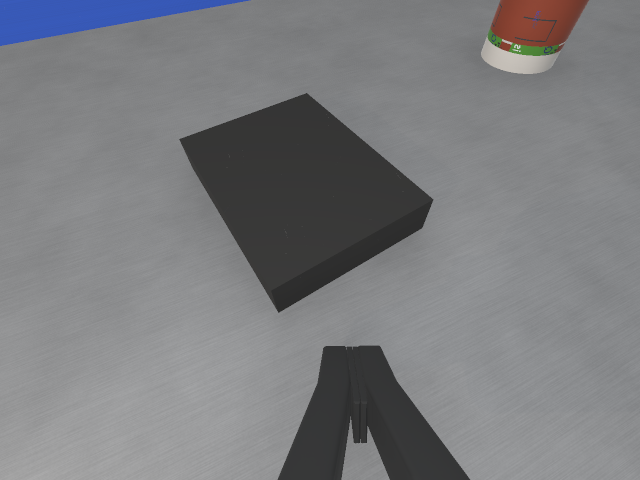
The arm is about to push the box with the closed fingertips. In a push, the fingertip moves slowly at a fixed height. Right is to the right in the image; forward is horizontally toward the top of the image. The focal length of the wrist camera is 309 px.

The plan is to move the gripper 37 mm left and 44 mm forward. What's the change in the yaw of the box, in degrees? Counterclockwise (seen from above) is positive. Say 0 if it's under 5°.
-14

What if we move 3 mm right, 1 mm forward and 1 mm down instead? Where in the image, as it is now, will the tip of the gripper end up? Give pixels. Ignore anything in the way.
(357, 361)

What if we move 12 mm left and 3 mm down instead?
(323, 364)
